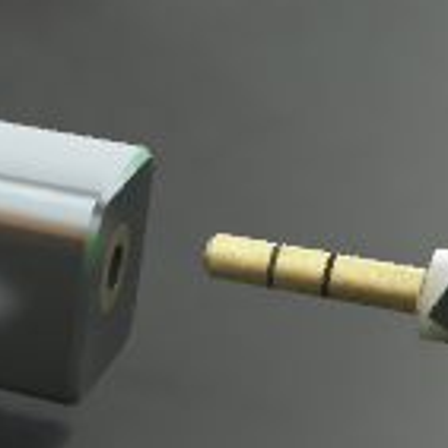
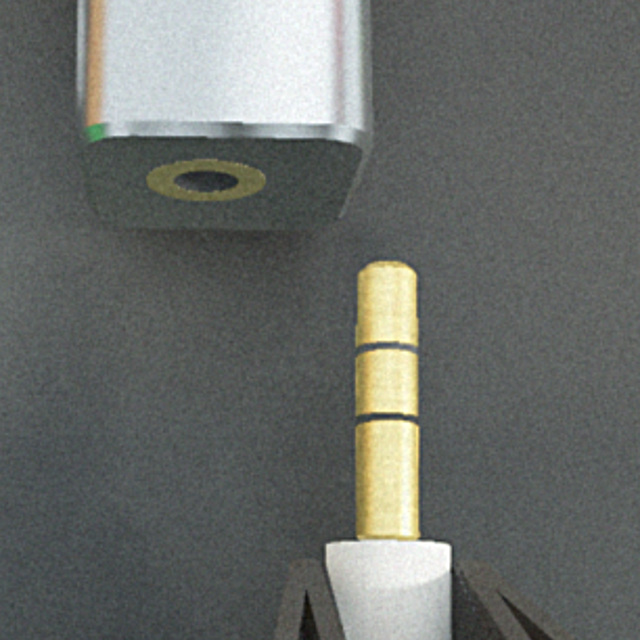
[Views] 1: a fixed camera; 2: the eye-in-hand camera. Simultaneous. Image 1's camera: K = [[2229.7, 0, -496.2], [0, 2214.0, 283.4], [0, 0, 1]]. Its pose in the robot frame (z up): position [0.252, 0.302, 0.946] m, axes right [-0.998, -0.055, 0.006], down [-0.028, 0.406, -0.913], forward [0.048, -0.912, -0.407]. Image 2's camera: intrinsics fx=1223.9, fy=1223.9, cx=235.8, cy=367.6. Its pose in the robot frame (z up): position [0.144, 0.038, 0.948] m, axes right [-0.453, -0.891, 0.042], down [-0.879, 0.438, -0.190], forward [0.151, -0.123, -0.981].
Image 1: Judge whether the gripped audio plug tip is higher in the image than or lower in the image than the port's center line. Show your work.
Tip at [208, 254], port at [114, 268]
Gap along the axis ≈ 8.3 mm
Pushed straight in, it lands at [150, 242]
Its miss has a component of 32.1 px toward the top of the picture
Scale that way ≈ 7.04 px/mm
Offset = 32.1 / 7.04 = 4.6 mm
=> Higher

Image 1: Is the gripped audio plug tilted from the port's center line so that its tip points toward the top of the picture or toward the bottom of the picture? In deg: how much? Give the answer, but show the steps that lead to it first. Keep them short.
Tip at [208, 254]
30 mm back along its center line: [429, 293]
If it were straight, that would be at [428, 298]
The difference has a component of 4.4 px toward the top of the picture
At about 7.27 px/mm, that's 4.4 / 7.27 = 0.6 mm
Its tail end leans asin(0.6 / 30) = 1° that way, so its tip points toward the bottom of the picture
=> Down, 1 degree

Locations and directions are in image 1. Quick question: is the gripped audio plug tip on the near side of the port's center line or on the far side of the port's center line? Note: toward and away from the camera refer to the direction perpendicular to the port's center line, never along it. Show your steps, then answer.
Image 1: tip at [208, 254], port at [114, 268]
Image 2: tip at [386, 267], port at [206, 181]
Let g be the gap along the axis, d the offset away from image 1's camera, and s the offset downward in image 1
s ≈ -4.6 mm
In image 1 it looks 12.3 mm out along the axis: 0.98 g + 0.21 d = 12.3
In image 2 it looks 19.6 mm across the axis (right is positive): 0.92 d - 0.4 s = 19.6
Solving: g = 8.4 mm, d = 19.3 mm
=> Far side

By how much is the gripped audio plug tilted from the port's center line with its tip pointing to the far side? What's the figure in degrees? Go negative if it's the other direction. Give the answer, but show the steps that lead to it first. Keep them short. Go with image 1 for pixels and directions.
If it were straight, the gripped audio plug would be seen about 80° from end-on
It's seen about 78° from end-on
Its tail end leans 80 - 78 = 2° to the near side, so its tip points to the far side
=> 2
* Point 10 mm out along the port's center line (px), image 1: [187, 283]
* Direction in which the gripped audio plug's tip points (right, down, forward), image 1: [-0.85, -0.19, 0.49]
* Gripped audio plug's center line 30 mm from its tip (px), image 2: [387, 546]
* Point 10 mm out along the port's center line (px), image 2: [205, 272]
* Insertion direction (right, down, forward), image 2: [0.00, -0.98, 0.19]
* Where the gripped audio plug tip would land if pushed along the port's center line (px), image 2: [384, 194]

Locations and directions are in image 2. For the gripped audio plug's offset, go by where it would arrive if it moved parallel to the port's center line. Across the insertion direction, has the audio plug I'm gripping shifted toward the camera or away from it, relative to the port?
It has shifted away from the camera.

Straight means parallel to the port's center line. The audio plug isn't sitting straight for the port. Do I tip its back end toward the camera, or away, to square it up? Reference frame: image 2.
Away

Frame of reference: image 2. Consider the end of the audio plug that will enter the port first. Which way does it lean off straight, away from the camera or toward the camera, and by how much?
Away from the camera, 2°
